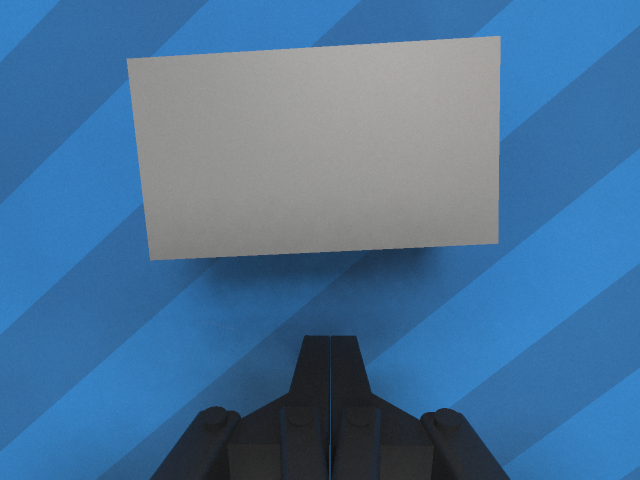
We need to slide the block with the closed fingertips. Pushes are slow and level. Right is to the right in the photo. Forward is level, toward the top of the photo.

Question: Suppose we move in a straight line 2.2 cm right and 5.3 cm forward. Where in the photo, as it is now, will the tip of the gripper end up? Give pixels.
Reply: (426, 156)

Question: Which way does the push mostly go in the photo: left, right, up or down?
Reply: up

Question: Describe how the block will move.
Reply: It slides, and turns counterclockwise by about 20° (seen from above).
